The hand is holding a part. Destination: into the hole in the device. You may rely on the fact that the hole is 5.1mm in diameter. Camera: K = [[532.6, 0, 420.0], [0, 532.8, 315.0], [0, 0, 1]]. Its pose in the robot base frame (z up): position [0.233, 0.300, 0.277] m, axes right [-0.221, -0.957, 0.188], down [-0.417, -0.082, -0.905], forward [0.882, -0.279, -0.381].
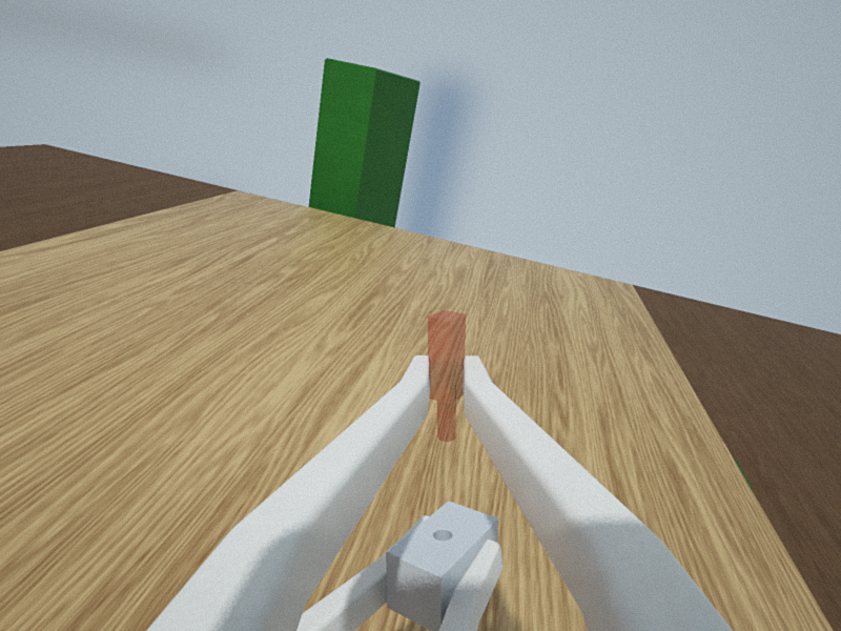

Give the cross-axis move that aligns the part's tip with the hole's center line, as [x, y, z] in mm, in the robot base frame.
[-2.4, 1.8, 0.4]
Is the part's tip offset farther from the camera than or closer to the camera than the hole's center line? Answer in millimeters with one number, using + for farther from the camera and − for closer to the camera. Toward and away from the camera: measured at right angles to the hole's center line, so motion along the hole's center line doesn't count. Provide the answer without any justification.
2.9
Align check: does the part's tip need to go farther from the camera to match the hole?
no
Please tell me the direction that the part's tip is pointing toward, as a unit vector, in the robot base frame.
[-0.13, -0.17, -0.98]
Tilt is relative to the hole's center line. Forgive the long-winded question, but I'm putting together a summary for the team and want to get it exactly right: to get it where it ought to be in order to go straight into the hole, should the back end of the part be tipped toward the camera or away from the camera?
Away
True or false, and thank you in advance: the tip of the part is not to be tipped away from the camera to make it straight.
True
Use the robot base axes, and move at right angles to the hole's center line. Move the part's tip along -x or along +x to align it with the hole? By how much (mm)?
2.4 mm -x
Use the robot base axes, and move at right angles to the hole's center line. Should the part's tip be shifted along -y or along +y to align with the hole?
+y
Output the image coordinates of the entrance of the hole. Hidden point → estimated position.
[442, 534]
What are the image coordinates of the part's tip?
[446, 437]
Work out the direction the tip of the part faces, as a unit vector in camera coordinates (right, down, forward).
[0.01, 0.95, 0.30]
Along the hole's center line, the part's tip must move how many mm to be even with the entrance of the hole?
26.1 mm
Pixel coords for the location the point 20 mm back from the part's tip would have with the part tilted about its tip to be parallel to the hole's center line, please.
[446, 362]
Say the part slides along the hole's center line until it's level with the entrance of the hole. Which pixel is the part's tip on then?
[446, 528]
